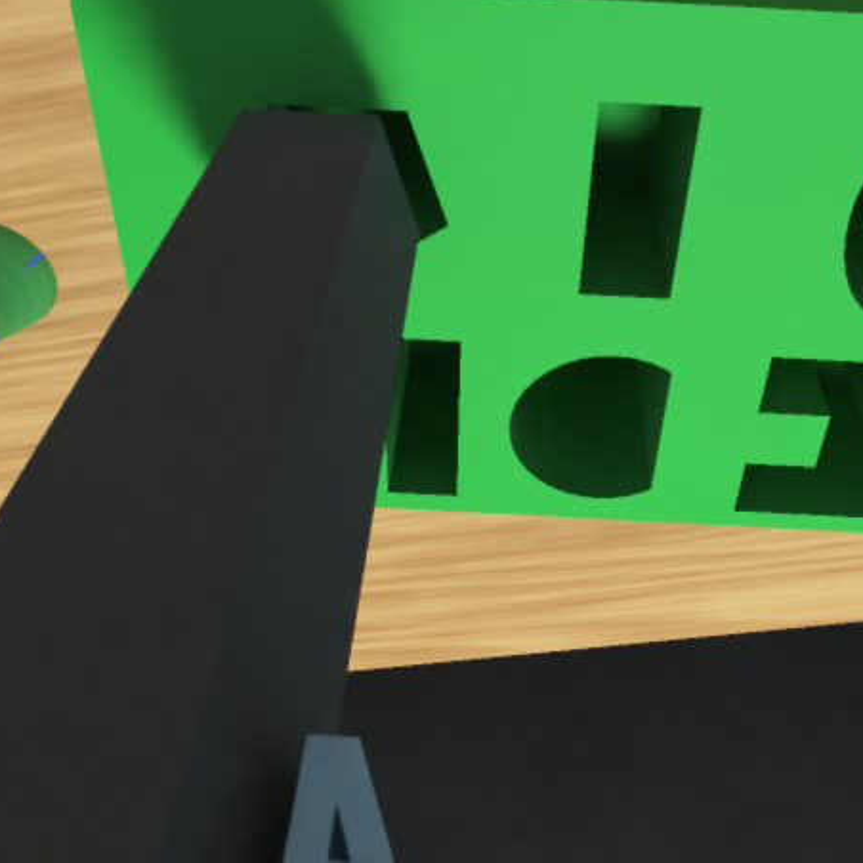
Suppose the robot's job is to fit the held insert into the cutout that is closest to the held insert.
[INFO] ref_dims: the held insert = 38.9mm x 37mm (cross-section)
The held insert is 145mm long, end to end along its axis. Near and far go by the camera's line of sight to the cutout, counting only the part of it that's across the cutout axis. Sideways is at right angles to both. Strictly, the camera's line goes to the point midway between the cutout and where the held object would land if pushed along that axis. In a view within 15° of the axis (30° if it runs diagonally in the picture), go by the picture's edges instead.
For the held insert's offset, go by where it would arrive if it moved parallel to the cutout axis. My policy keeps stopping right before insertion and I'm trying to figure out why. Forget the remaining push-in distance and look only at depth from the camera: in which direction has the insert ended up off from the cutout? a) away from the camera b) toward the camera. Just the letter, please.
b
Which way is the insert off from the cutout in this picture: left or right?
left
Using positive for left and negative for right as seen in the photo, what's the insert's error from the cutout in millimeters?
+4 mm
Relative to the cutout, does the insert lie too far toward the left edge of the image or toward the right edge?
It lies too far toward the left edge.
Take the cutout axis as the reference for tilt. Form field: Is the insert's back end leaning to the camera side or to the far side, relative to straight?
The back end leans 5° to the camera side.
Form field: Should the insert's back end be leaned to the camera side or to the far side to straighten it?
The back end should be leaned 5° to the far side.
